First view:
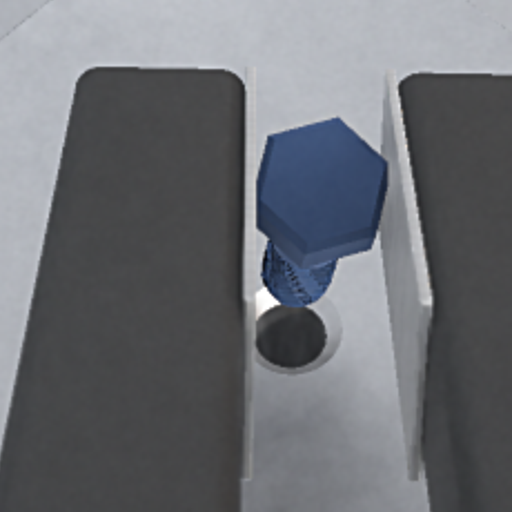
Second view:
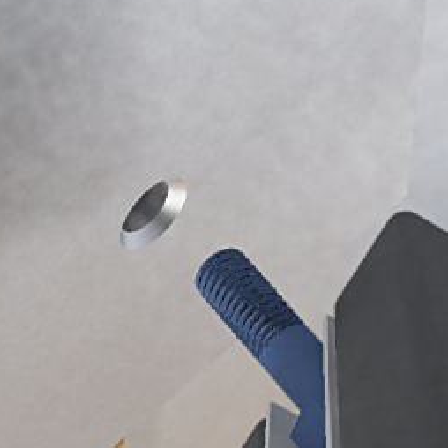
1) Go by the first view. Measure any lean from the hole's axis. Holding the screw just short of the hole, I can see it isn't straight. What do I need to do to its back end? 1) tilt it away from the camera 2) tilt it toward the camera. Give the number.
1

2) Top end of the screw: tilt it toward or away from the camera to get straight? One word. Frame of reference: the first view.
away

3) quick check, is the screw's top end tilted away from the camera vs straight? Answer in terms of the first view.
no

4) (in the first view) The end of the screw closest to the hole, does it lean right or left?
It leans left.
